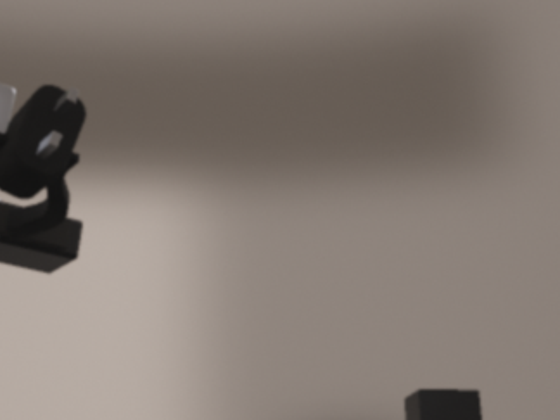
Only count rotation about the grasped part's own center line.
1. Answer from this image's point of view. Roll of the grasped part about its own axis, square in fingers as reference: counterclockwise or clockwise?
clockwise
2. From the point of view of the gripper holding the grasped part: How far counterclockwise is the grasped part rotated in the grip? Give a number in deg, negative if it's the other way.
12
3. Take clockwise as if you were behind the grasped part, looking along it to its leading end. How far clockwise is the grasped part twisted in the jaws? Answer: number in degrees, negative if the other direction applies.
-12
